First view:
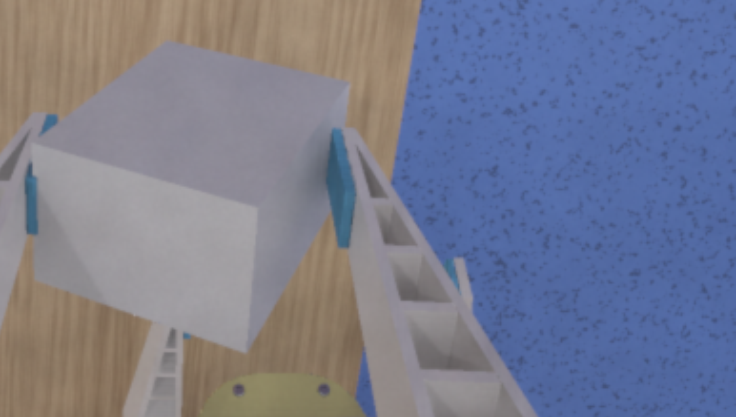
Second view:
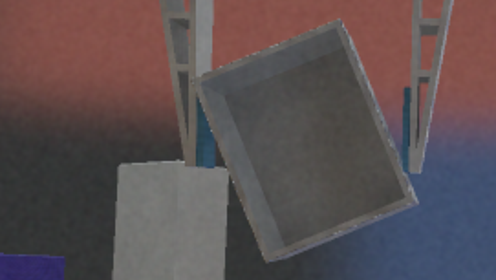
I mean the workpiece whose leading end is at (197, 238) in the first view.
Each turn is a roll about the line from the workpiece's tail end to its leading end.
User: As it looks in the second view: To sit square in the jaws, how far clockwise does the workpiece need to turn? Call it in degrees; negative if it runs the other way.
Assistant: 24
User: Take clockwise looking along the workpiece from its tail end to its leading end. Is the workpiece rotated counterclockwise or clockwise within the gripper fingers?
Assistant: clockwise
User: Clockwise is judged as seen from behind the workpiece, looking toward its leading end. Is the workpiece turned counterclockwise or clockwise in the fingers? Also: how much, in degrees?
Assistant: 24 degrees clockwise
